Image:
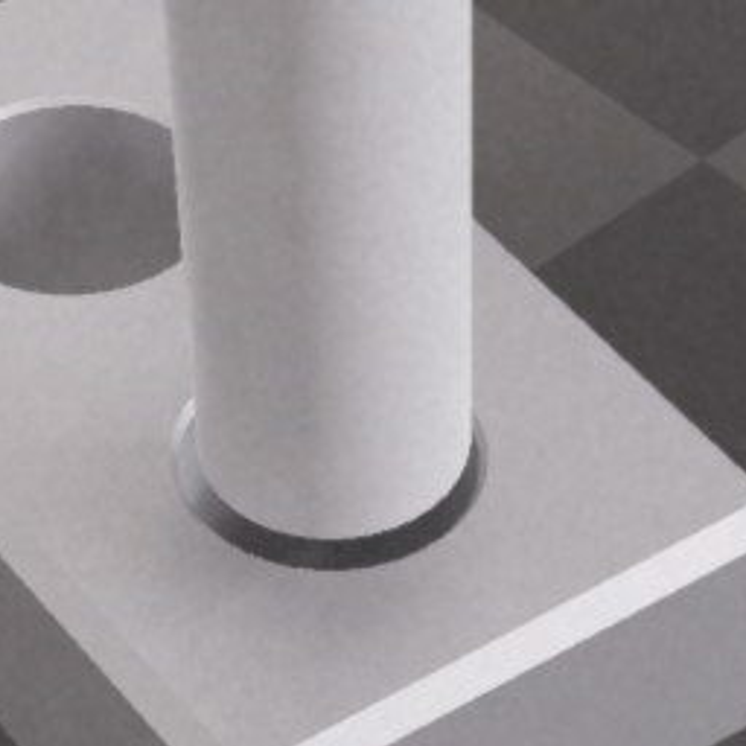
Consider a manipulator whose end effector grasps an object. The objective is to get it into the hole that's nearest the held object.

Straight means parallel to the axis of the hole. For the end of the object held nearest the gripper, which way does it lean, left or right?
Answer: left
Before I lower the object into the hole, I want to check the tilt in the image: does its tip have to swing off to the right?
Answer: No
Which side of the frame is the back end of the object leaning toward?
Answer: Left
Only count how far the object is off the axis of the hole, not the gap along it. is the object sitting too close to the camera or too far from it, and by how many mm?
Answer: too close to the camera, 5 mm
